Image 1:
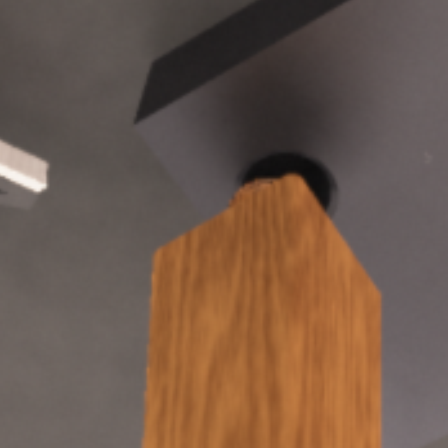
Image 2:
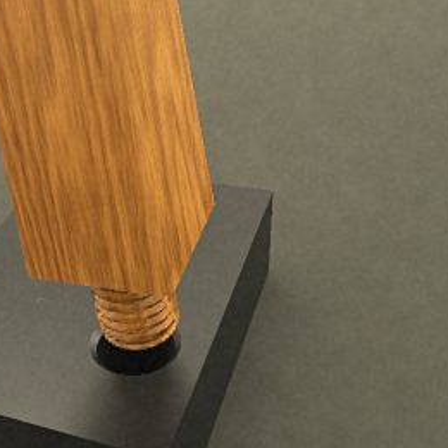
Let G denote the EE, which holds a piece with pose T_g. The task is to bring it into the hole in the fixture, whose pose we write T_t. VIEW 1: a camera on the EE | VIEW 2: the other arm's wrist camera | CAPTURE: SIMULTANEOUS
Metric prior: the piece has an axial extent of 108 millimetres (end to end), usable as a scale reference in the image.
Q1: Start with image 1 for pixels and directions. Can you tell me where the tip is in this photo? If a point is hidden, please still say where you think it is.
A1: [270, 217]
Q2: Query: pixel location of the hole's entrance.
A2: [285, 196]
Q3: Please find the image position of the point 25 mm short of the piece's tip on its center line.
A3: [268, 288]
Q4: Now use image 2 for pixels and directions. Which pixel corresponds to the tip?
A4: [139, 322]
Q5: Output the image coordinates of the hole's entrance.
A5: [134, 342]
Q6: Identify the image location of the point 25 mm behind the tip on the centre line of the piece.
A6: [119, 222]
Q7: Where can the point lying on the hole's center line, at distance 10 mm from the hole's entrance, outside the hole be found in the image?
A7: [131, 306]
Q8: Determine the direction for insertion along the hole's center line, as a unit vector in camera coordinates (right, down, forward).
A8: [0.11, 0.79, 0.60]
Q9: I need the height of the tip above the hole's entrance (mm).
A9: 7.3
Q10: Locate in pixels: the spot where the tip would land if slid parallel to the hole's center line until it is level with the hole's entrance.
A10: [142, 348]
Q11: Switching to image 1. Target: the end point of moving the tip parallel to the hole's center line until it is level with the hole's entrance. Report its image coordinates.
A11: [271, 196]
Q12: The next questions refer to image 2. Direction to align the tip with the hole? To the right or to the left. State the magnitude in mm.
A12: 1.4 mm left
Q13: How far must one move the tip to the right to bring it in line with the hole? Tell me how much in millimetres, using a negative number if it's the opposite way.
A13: -1.4
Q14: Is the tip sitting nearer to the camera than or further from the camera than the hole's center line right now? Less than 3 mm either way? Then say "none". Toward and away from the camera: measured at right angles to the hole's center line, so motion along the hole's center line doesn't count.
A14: none
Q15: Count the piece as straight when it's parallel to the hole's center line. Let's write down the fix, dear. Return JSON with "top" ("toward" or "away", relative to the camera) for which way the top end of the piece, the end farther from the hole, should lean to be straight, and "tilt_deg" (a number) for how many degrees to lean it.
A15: {"top": "away", "tilt_deg": 2}
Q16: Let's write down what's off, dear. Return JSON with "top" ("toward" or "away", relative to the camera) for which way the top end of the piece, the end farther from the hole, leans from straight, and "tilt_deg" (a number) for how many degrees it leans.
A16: {"top": "toward", "tilt_deg": 2}
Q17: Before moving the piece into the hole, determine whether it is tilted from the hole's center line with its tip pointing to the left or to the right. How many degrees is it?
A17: 4° right
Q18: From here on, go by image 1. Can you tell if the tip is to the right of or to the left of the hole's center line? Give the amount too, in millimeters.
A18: 2.6 mm left
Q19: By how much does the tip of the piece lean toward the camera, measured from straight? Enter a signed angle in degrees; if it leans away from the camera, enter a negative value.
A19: -5°
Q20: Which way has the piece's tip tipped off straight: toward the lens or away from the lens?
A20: Away from the lens, by 5°.
